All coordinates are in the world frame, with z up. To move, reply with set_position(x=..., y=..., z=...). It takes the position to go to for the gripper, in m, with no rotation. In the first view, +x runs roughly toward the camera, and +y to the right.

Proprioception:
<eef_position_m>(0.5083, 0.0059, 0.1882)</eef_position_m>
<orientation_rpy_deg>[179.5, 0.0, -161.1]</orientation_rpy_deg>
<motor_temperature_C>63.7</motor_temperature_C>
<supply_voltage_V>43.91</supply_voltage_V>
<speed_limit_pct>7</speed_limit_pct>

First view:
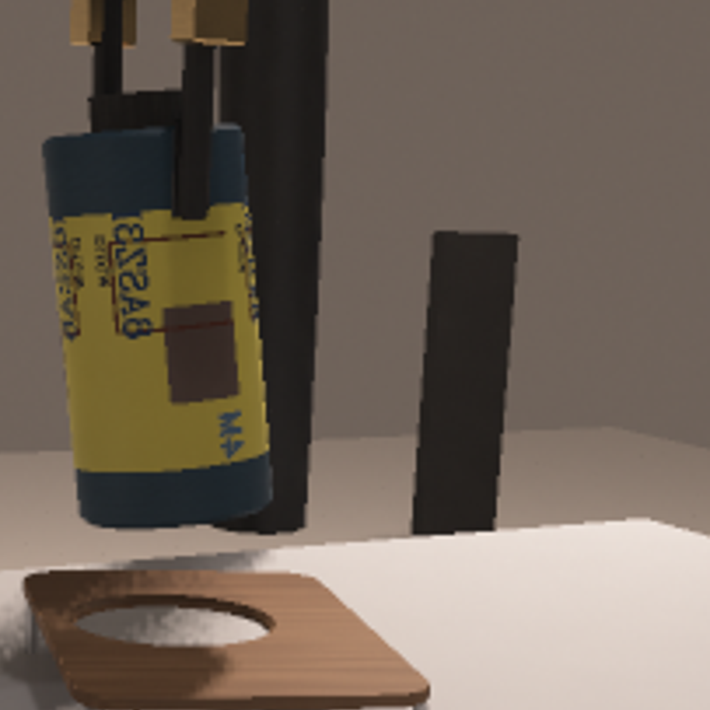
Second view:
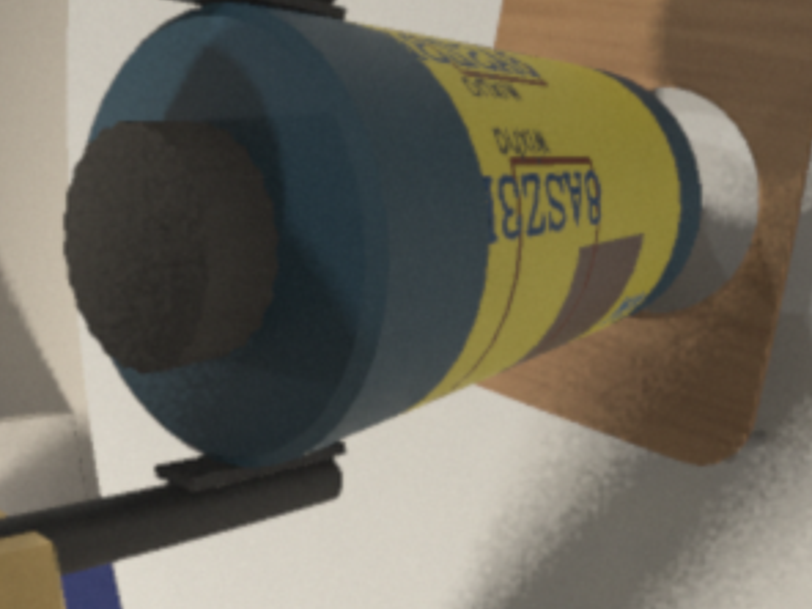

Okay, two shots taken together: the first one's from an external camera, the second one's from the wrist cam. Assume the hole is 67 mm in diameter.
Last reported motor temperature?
63.7 C

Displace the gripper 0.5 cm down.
set_position(x=0.5083, y=0.0059, z=0.1832)
